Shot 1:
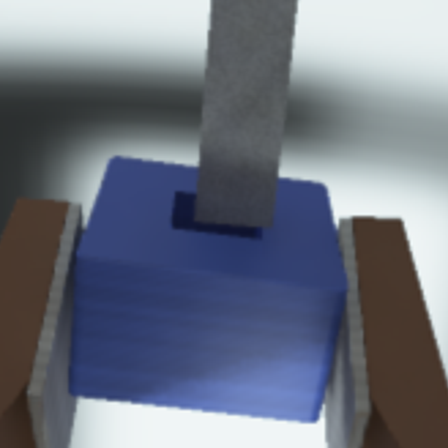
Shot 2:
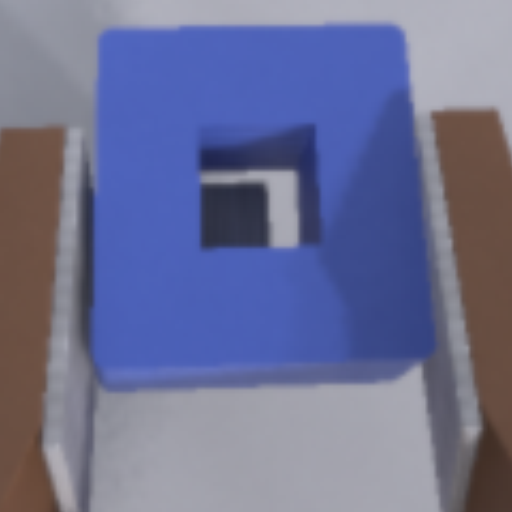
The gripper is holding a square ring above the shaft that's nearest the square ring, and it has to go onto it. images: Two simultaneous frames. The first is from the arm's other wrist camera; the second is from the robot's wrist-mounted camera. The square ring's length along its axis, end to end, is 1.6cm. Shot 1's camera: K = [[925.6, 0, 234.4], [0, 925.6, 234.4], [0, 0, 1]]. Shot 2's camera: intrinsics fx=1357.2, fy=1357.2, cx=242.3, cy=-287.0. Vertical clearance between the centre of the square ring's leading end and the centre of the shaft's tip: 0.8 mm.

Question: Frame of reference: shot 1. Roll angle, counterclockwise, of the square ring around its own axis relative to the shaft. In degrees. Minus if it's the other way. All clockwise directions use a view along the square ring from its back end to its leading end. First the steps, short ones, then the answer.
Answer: Across its leading end, its midline runs from [94, 198] to [337, 229]
Matched to the shaft, that would run from [94, 197] to [338, 230]
So it's rolled about 1° clockwise
Final answer: -1

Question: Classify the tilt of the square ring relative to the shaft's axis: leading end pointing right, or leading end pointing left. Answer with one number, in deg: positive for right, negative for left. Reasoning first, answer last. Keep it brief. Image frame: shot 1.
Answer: Leading end at [217, 214]
10 mm back along its center line: [205, 296]
If it were straight, that would be at [210, 296]
The difference has a component of 4.6 px left
At about 9.13 px/mm, that's 4.6 / 9.13 = 0.5 mm
Its back end leans asin(0.5 / 10) = 3° that way, so its leading end points right
Final answer: 3

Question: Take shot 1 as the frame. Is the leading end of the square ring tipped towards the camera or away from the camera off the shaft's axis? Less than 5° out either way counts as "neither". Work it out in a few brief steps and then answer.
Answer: Leading end at [217, 214]
10 mm back along its center line: [205, 296]
If it were straight, that would be at [210, 296]
The difference has a component of 0.2 px towards the camera
At about 4.61 px/mm, that's 0.2 / 4.61 = 0.0 mm
Its back end leans asin(0.0 / 10) = 0° that way
Final answer: neither

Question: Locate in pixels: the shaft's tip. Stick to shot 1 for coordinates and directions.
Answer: [234, 208]

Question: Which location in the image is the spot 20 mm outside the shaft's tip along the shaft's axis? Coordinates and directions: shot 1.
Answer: [219, 367]

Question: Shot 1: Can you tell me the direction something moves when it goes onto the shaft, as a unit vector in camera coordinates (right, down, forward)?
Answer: [0.09, -0.89, -0.44]

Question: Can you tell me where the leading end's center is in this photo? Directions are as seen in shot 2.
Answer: [245, 226]

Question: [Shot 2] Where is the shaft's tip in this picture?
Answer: [225, 228]

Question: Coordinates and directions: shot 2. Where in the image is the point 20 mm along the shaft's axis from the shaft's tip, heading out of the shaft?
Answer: [227, 173]

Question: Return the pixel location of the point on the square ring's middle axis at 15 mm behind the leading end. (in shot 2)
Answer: [258, 186]

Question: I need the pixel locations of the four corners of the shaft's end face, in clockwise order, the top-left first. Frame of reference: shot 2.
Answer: [180, 185], [267, 180], [273, 273], [183, 278]

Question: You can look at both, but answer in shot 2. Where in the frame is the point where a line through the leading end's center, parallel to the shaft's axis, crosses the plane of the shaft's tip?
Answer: [245, 228]

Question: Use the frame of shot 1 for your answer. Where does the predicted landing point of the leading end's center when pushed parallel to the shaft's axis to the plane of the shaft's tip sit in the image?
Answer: [217, 207]
